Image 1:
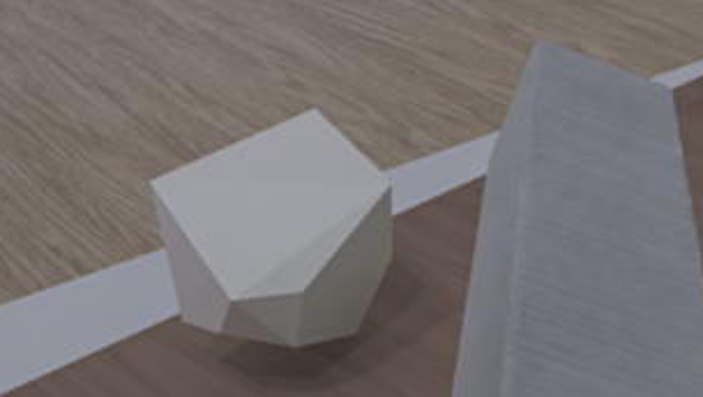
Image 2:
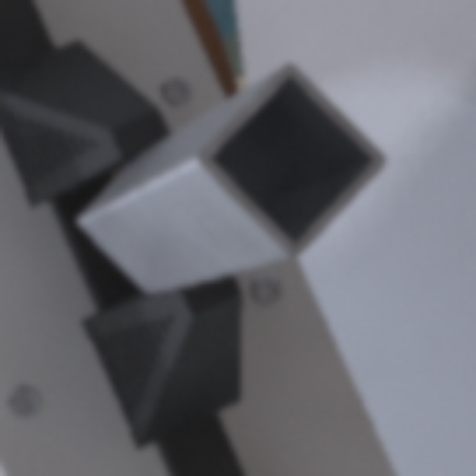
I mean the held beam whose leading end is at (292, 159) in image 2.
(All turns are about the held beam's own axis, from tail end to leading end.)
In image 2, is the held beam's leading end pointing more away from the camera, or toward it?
toward
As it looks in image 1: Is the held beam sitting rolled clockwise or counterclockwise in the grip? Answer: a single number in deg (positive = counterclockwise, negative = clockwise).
-21.0
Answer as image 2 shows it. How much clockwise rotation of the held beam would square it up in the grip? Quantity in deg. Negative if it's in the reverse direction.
21.0
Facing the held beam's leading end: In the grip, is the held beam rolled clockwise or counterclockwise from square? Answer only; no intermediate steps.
counterclockwise
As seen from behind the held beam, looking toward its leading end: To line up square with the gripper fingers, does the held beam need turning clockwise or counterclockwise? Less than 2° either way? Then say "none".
counterclockwise
